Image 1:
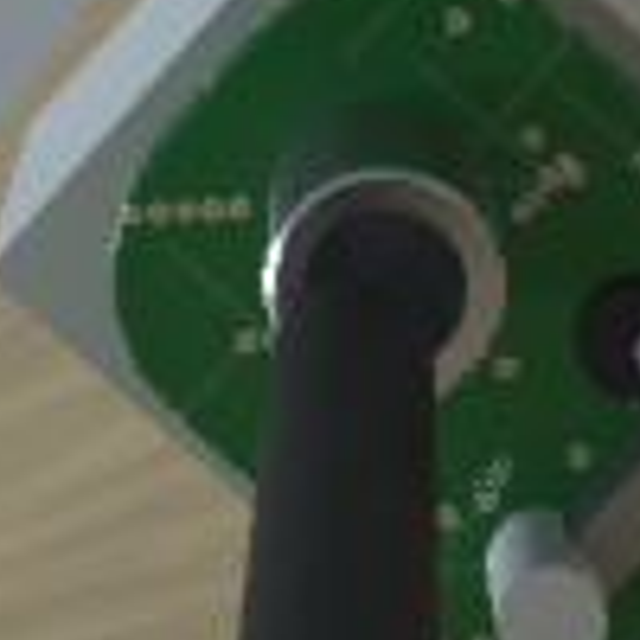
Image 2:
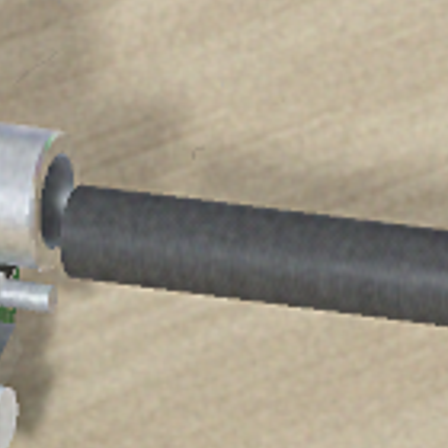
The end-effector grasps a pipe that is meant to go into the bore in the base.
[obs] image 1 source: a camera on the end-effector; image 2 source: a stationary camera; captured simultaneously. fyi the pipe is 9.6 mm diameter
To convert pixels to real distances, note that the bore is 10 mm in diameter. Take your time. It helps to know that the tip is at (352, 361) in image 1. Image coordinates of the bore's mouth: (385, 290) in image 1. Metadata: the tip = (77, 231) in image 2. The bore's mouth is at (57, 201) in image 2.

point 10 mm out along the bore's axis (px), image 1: (389, 358)
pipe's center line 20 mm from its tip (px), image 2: (261, 254)
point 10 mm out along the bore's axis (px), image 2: (148, 214)
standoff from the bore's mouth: 3.4 mm
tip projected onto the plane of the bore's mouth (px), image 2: (46, 226)
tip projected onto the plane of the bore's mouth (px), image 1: (351, 338)
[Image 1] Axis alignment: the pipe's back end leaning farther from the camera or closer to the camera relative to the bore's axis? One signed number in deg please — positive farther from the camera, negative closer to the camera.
-1
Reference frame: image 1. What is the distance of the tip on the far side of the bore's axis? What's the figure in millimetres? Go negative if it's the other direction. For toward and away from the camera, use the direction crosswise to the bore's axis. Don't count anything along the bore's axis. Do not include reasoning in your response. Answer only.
2.8
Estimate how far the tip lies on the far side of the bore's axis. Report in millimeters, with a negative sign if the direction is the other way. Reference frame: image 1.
2.8
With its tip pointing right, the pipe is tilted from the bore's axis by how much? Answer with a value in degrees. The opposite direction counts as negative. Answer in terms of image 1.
2
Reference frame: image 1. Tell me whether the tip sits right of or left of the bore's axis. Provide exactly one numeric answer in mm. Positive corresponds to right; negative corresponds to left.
-2.2
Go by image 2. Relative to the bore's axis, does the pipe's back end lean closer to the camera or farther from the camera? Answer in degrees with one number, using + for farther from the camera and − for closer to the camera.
-2
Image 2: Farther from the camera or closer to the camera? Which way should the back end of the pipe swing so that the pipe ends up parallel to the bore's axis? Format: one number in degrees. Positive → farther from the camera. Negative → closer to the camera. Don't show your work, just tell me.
2
